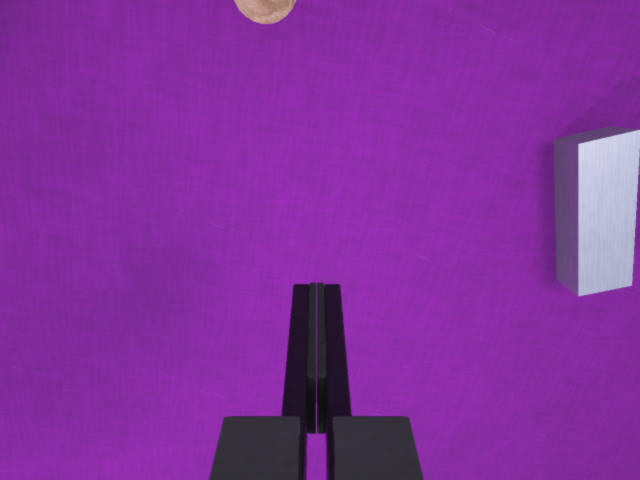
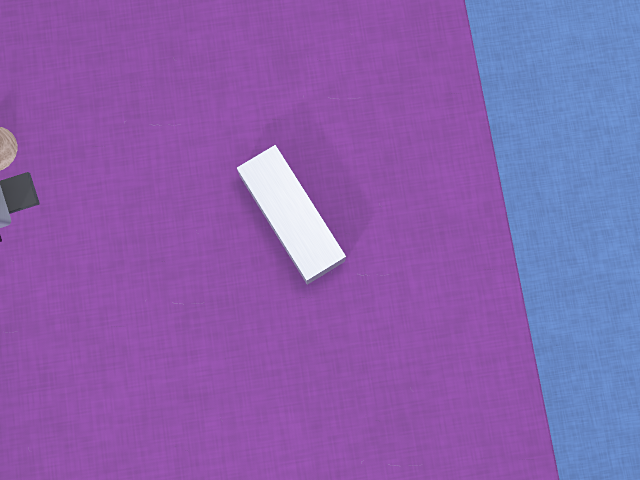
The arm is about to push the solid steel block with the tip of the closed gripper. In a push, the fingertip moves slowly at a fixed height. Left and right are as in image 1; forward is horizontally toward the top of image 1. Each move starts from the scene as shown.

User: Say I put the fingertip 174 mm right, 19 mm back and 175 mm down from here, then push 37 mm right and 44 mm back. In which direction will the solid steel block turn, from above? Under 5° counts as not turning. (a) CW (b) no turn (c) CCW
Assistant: c

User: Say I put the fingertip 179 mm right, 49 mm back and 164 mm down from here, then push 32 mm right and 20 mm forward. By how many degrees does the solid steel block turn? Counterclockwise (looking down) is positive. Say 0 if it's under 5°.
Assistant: 8

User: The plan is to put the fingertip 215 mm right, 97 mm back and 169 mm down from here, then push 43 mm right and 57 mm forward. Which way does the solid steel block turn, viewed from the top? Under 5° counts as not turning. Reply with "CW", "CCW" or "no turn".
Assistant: CCW

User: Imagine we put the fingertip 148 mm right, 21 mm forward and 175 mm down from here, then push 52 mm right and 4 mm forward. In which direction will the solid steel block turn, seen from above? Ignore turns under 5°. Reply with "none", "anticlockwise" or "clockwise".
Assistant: clockwise

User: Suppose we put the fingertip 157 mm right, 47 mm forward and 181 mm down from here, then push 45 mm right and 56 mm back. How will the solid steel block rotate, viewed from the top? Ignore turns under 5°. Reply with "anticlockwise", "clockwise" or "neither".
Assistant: clockwise

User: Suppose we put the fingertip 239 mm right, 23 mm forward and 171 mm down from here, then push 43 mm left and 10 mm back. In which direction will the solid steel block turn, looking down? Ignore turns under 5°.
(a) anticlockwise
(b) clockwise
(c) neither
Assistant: a

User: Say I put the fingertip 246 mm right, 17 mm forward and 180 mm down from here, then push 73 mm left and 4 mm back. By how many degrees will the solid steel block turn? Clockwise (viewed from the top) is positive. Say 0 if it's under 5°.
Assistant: -43
